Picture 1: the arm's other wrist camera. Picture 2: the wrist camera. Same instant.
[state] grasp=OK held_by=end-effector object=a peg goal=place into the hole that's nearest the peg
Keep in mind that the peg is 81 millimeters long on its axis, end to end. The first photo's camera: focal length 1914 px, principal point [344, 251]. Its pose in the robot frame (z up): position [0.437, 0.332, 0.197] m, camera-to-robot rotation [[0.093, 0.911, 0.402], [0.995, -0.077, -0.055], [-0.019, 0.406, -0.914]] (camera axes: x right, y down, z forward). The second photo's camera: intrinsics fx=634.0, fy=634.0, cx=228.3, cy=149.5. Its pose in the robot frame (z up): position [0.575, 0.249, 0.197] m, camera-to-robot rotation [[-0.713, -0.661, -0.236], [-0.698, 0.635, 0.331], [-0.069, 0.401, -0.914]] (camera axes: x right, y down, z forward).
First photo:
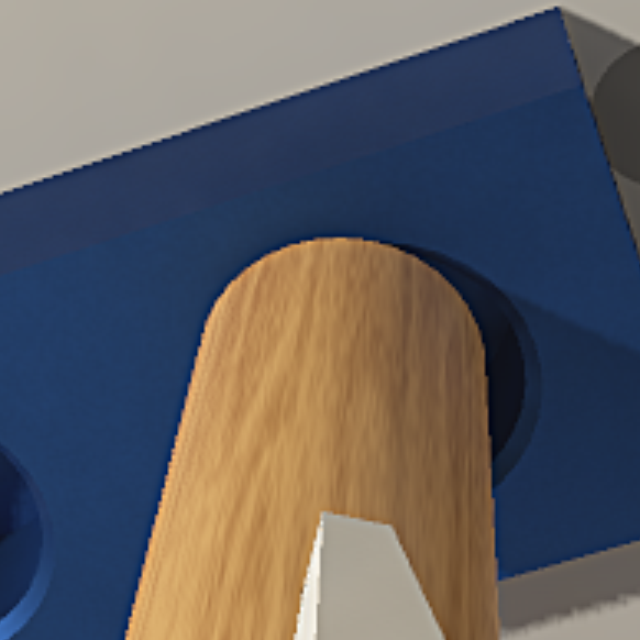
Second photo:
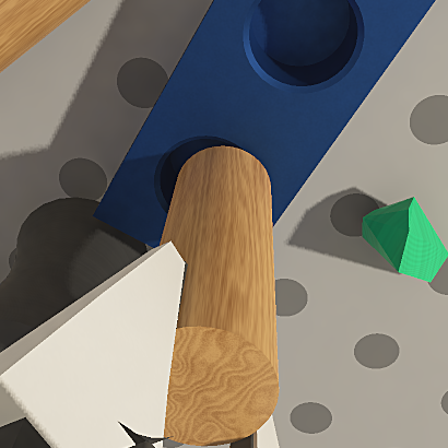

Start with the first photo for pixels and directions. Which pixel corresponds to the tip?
[341, 369]
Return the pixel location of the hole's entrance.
[379, 391]
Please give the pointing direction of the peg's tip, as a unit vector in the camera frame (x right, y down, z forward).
[0.04, -0.39, 0.92]
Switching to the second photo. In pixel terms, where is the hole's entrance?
[207, 185]
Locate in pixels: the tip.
[223, 189]
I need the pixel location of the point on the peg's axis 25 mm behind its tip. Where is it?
[218, 232]
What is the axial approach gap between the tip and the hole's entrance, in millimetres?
2.0
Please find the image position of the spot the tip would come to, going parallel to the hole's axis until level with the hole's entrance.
[224, 186]
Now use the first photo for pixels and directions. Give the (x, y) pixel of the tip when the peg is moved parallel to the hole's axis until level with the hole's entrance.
[342, 360]
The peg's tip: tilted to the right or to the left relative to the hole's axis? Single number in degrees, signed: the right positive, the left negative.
+1
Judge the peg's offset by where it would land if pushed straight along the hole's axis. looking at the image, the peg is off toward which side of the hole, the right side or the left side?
the left side
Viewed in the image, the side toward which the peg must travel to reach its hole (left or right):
Right
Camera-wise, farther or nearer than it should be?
Nearer
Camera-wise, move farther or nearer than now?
Farther
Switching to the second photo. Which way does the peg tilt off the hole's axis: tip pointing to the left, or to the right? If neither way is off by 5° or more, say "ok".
ok
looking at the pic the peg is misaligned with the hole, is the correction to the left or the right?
to the left
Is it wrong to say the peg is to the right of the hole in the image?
No
